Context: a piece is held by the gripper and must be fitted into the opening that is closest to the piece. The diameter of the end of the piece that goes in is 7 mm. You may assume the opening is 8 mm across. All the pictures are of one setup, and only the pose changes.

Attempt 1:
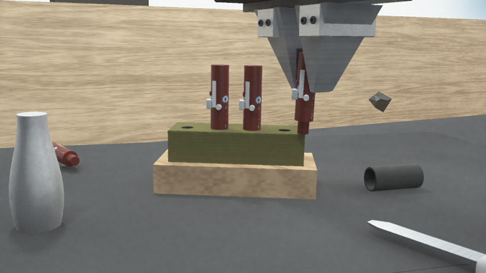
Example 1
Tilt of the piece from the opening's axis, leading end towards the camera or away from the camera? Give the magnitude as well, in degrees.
Away, 2°
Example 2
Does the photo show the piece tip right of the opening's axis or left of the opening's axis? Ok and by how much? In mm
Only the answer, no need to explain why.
Right, 11.3 mm
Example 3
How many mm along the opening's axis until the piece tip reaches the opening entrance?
0.7 mm

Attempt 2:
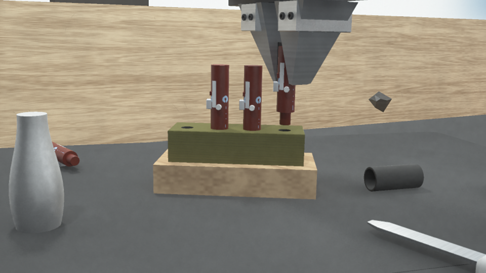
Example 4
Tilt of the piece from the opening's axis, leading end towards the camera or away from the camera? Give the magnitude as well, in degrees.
0°
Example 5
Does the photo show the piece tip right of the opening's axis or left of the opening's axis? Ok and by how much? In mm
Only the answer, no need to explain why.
Right, 0.1 mm
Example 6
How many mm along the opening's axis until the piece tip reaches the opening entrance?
3.7 mm

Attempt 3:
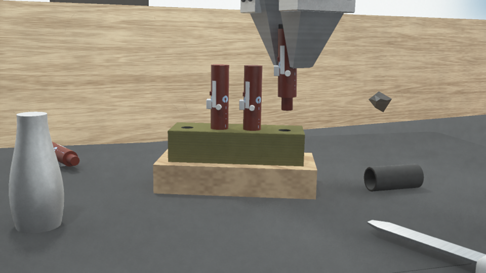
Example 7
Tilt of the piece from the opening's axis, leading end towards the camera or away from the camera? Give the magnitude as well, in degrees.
Away, 1°
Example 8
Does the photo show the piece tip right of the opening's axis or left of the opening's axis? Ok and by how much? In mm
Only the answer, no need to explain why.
Right, 1.1 mm
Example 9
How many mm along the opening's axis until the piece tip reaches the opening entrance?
14.3 mm

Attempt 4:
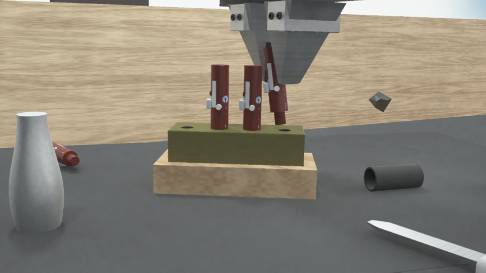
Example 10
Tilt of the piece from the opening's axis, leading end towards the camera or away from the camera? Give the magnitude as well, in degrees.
Towards, 5°
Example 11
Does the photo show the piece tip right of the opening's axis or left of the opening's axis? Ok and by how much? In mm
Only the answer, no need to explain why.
Left, 2.6 mm
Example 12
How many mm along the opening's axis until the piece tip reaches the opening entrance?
3.6 mm

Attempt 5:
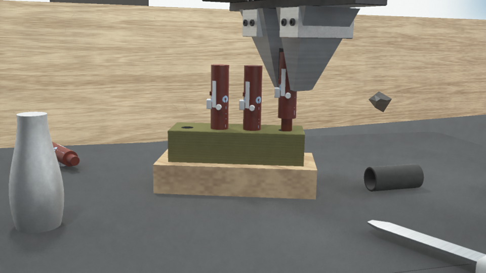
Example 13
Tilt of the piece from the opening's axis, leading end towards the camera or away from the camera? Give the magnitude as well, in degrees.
0°
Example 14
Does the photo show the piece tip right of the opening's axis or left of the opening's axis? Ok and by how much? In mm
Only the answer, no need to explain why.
Right, 1.2 mm
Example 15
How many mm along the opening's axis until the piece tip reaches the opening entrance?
0.2 mm
